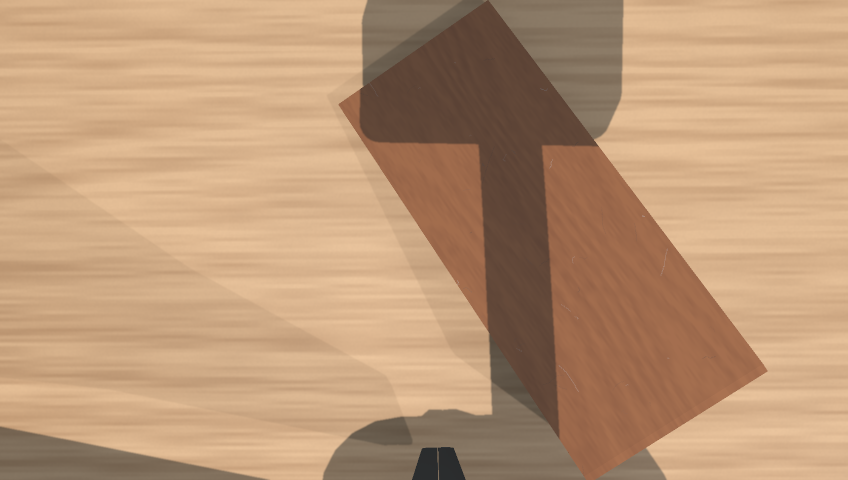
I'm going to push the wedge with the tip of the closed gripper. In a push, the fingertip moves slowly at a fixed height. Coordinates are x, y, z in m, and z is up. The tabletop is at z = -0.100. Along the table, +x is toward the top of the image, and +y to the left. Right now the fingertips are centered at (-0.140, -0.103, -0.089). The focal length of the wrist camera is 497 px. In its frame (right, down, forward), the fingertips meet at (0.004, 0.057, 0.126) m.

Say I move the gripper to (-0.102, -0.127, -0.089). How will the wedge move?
It slides along with almost no turn.

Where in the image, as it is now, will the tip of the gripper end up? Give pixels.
(535, 319)

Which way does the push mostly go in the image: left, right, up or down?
up

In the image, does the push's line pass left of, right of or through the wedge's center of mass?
Through it
